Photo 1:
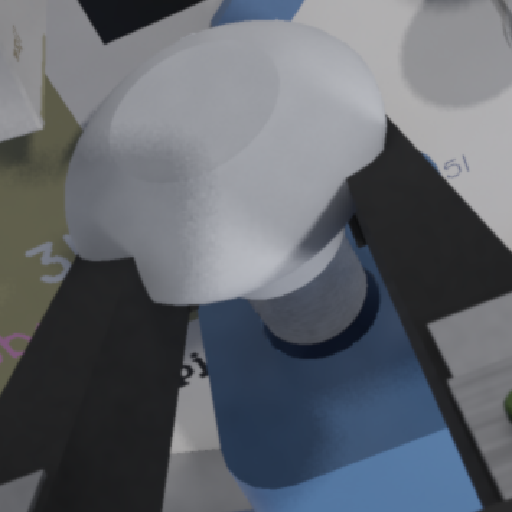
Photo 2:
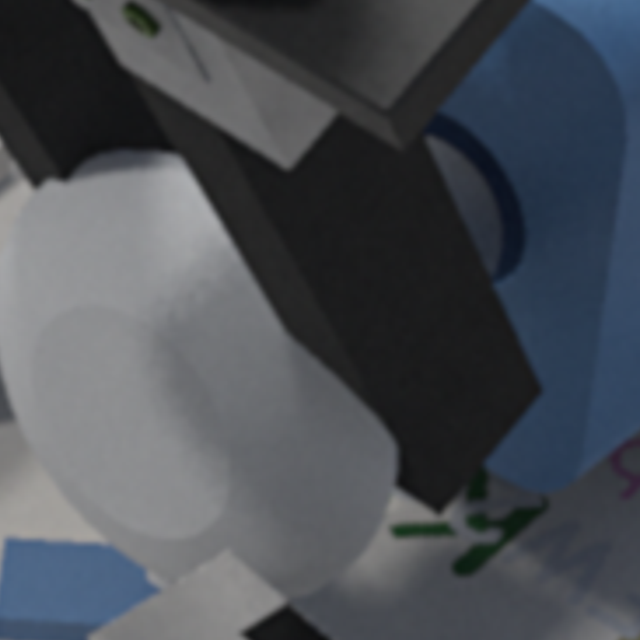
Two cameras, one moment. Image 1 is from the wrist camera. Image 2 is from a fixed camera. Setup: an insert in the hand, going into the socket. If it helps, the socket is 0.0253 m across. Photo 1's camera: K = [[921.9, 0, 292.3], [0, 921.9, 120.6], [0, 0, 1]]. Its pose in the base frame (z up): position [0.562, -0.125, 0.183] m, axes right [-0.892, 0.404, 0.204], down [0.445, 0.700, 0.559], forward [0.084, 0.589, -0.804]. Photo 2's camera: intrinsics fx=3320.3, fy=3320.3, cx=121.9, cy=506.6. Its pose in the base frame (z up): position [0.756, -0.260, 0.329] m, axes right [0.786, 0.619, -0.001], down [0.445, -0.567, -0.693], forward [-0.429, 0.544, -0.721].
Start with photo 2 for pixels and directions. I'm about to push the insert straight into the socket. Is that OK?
No. Tilt the insert's tail end 8.9 degrees to the far side, pivoting on its tip. Then push it straight in.
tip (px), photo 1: [314, 295]
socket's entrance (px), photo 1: [320, 306]
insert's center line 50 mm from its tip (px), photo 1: [216, 144]
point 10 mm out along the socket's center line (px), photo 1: [306, 275]
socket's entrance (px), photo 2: [447, 199]
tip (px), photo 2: [430, 213]
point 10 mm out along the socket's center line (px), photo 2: [394, 235]
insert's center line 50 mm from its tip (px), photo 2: [181, 386]
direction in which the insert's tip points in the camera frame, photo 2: [0.64, -0.46, 0.62]
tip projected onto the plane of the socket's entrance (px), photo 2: [448, 201]
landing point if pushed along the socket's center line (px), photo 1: [319, 305]
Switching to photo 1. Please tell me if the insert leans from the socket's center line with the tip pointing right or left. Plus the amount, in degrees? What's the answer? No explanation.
right, 5.7 degrees
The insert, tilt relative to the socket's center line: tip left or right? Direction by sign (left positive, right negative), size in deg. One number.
-5.7
